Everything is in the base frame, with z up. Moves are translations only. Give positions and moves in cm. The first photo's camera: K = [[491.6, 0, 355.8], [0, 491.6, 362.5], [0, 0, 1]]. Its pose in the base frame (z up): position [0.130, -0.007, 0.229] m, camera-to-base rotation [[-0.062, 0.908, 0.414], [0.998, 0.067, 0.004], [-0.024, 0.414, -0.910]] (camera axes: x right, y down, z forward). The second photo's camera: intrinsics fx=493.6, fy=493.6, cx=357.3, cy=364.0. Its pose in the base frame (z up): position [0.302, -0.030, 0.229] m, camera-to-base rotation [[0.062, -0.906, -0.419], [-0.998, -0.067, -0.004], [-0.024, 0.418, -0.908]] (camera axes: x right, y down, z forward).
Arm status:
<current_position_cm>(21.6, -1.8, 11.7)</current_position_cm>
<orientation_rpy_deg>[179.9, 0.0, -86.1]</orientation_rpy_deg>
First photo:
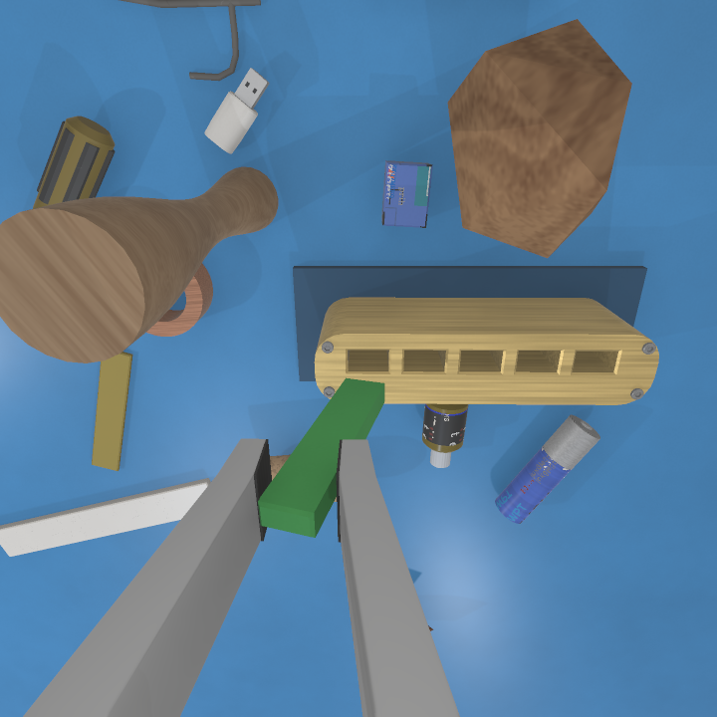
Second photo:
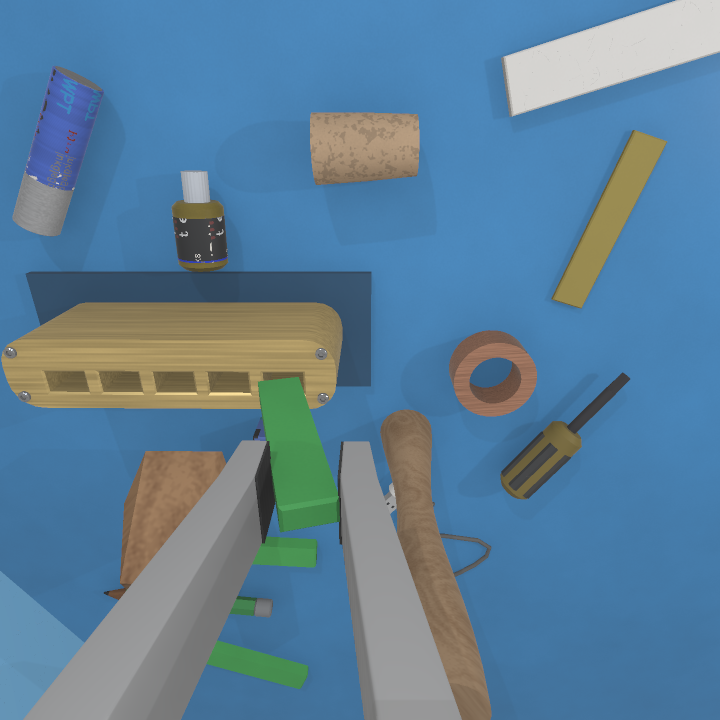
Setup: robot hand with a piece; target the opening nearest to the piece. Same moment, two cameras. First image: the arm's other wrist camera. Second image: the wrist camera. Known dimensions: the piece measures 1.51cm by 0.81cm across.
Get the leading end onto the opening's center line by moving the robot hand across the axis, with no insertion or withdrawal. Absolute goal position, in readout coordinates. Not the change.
(21.1, -1.7, 11.7)

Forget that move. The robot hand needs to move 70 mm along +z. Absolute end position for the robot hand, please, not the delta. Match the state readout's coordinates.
(21.6, -1.8, 18.7)
